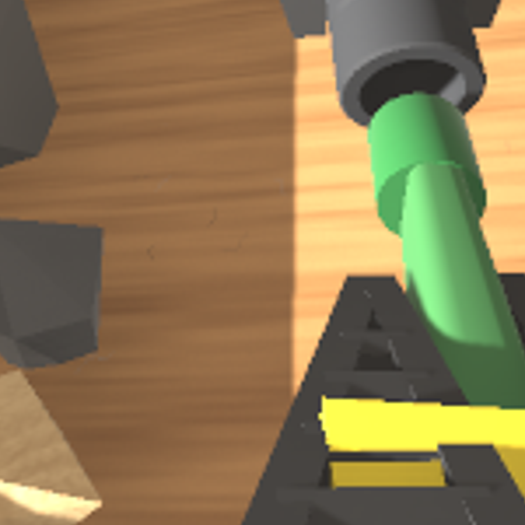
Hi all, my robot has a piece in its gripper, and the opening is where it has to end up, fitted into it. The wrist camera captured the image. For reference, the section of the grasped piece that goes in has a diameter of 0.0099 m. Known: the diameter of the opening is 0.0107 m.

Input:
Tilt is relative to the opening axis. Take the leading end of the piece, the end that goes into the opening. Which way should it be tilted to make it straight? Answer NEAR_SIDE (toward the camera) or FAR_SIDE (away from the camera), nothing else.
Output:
NEAR_SIDE
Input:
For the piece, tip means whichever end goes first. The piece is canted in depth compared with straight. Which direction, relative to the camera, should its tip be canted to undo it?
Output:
Toward the camera
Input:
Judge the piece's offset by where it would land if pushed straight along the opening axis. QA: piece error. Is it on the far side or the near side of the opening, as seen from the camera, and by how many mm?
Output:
Far side, 2.1 mm
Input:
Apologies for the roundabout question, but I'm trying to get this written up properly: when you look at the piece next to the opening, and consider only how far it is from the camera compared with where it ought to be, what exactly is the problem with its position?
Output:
It's too far from the camera
